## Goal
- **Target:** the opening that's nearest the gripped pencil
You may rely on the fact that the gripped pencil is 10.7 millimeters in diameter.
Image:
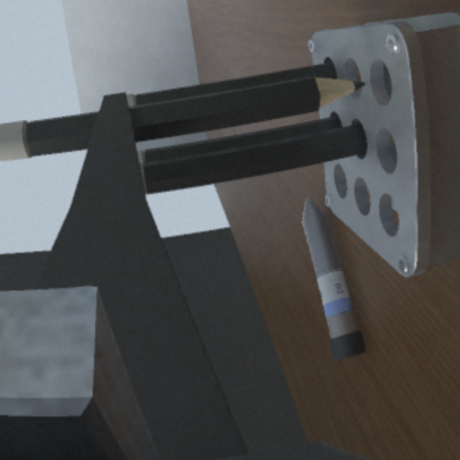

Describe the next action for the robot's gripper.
It's lined up and straight, so push it straight in.
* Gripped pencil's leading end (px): (364, 83)
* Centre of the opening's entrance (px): (380, 82)
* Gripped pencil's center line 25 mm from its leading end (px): (284, 99)
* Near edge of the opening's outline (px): (391, 80)
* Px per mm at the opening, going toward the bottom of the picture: 3.4
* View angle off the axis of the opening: 63°
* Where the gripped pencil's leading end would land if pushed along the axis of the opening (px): (380, 80)
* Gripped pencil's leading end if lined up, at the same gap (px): (364, 85)
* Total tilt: 0°
